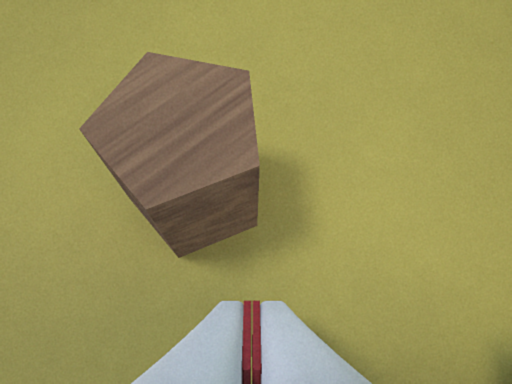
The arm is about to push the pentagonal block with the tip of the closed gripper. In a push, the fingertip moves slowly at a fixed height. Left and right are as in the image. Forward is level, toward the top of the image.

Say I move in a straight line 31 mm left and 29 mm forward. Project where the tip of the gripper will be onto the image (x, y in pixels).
[131, 193]

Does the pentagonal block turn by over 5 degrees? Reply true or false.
true
